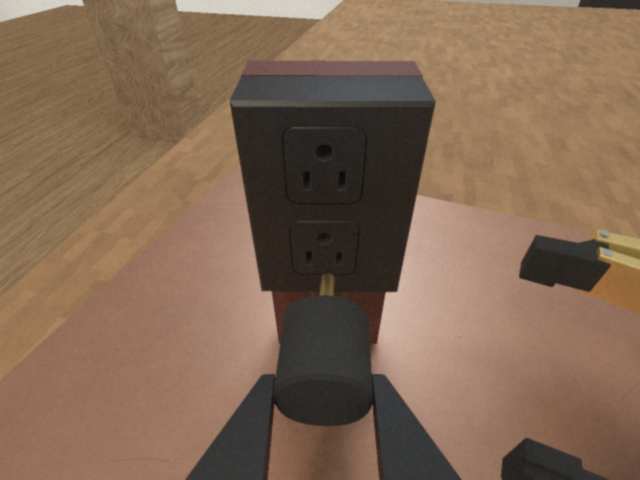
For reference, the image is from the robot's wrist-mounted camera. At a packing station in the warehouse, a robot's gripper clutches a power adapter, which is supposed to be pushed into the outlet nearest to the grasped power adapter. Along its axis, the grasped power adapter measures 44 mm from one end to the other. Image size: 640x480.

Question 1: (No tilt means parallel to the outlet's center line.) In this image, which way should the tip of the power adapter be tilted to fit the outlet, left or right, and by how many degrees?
Left, 2 degrees
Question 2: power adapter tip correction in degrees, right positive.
-2
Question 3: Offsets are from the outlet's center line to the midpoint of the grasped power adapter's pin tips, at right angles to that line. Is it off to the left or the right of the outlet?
right
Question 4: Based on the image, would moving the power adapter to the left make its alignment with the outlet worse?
No
